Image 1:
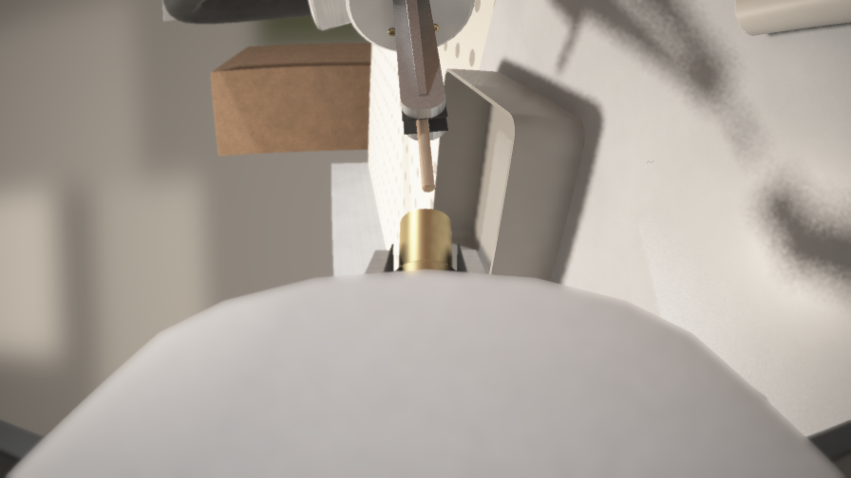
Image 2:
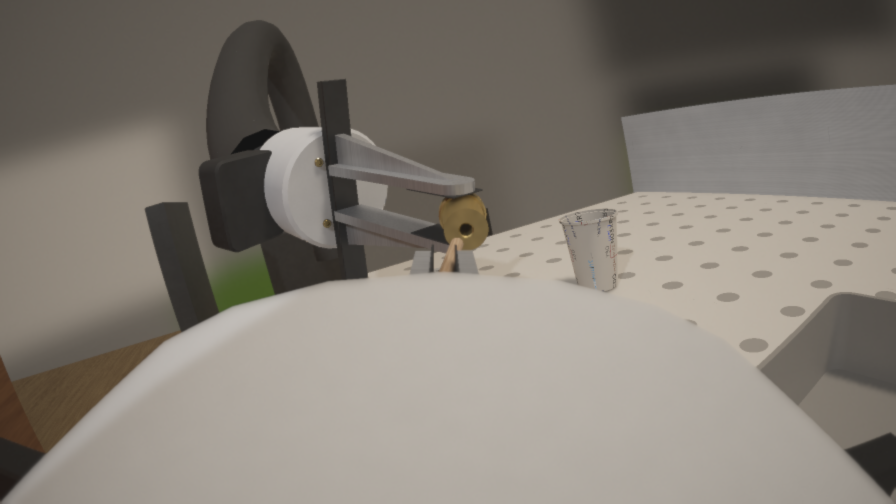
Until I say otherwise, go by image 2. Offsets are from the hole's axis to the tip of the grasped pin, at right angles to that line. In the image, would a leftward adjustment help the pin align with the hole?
No

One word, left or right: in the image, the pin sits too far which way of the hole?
left

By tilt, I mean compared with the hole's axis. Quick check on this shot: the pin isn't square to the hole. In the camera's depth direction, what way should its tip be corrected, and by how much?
Toward the camera, 5°

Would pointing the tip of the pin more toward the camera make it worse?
No

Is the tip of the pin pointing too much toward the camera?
No

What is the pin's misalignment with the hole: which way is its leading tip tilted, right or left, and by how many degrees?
Right, 8 degrees

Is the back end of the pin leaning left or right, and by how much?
Left, 8°

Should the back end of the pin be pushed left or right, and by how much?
Right, 8°
